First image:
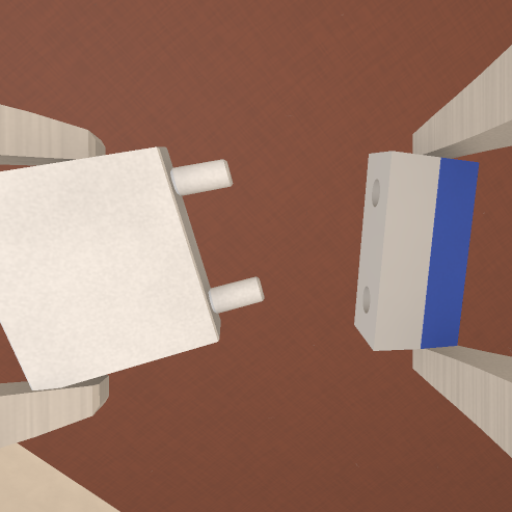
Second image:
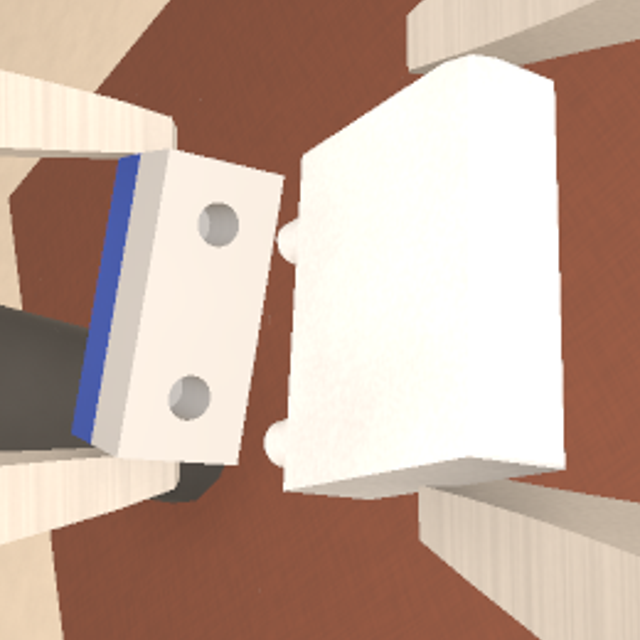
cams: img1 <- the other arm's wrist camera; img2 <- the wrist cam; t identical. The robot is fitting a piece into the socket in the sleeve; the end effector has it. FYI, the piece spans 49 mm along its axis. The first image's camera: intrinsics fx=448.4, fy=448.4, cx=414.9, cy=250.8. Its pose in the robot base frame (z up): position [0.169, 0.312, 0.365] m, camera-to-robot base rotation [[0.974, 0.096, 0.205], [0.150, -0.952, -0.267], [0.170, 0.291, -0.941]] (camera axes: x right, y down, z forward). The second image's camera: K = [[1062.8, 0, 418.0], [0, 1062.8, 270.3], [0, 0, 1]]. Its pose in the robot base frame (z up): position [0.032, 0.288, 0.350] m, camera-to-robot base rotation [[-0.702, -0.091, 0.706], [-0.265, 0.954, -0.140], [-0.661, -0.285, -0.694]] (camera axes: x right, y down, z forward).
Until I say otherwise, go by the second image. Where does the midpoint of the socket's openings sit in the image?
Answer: [204, 310]
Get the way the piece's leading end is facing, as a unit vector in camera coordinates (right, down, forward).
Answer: [-0.59, 0.25, 0.77]
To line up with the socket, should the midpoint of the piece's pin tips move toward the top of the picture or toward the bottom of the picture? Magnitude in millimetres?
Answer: Up, 2 mm
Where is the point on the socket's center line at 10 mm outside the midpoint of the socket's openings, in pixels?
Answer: [229, 315]
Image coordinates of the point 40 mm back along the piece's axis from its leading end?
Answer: [465, 270]
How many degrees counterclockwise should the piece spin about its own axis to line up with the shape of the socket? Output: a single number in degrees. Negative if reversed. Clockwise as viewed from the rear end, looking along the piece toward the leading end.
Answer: 2.7
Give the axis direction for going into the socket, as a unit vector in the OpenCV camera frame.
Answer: [-0.57, -0.04, 0.82]
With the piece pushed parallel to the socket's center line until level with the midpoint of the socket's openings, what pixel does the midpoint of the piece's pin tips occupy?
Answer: [198, 323]
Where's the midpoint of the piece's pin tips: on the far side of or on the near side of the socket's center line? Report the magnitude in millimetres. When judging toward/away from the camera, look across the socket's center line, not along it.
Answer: 0 mm
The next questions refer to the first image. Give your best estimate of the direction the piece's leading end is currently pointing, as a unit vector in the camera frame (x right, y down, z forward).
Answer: [0.92, -0.25, 0.31]
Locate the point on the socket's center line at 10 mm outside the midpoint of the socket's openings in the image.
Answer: [334, 245]
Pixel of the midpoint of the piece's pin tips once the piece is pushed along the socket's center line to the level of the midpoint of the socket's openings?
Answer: [372, 239]
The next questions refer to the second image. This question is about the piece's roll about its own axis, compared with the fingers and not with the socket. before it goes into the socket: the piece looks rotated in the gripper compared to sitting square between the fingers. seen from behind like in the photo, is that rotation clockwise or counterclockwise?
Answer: clockwise
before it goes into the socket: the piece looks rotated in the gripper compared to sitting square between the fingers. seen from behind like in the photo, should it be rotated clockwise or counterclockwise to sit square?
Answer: counterclockwise
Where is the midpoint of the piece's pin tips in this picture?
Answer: [288, 341]
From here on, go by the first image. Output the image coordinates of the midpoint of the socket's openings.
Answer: [371, 247]
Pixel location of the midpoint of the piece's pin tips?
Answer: [246, 232]
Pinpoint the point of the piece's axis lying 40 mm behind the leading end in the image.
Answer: [52, 276]
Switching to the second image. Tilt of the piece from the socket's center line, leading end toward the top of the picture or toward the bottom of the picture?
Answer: Down
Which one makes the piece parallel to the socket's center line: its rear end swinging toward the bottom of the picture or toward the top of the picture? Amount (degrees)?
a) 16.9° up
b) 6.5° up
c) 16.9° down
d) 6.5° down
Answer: c
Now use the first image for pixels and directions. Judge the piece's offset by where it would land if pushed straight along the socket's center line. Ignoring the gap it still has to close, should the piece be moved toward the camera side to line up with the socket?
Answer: No
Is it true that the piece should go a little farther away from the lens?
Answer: Yes
